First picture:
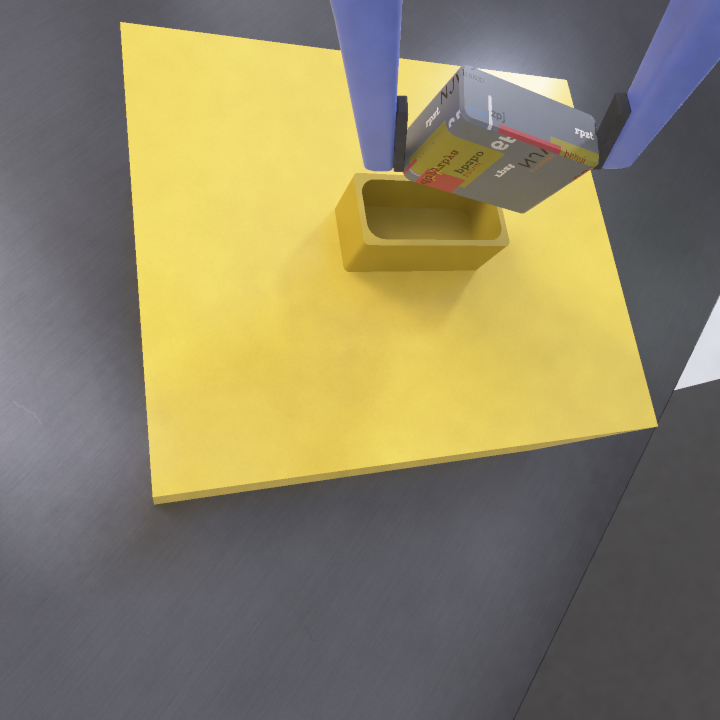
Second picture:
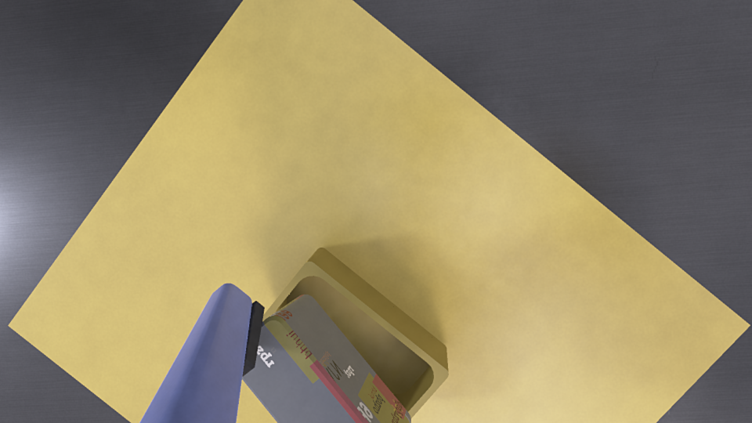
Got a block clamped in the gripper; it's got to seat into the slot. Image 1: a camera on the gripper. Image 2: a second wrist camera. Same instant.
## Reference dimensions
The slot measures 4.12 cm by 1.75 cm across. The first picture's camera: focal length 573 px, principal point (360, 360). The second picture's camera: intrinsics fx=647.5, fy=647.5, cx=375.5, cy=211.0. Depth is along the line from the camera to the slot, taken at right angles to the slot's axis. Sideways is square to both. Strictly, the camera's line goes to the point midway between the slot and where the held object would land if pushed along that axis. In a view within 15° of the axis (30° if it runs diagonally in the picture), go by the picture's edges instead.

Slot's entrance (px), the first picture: (434, 210)
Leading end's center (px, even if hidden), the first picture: (466, 174)
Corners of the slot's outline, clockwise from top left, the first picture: (359, 178), (492, 184), (504, 240), (369, 239)
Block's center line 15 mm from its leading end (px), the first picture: (504, 141)
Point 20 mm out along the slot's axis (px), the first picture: (470, 169)
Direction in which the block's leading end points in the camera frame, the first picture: [-0.42, 0.22, 0.88]
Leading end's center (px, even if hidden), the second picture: (338, 373)
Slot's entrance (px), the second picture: (353, 347)
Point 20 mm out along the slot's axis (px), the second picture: (342, 380)
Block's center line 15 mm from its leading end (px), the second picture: (323, 395)
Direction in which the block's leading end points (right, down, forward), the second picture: [0.13, -0.04, 0.99]
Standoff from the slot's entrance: 16.3 mm
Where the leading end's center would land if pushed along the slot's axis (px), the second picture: (347, 347)
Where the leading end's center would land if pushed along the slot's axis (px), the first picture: (437, 207)

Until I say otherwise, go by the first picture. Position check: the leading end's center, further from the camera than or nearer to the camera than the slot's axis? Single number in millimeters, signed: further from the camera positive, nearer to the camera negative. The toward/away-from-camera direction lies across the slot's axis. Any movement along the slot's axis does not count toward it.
1.5

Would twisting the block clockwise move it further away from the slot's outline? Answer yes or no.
Yes

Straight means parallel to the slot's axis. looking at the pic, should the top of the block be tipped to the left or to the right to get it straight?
left

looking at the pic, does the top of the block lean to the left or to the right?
right
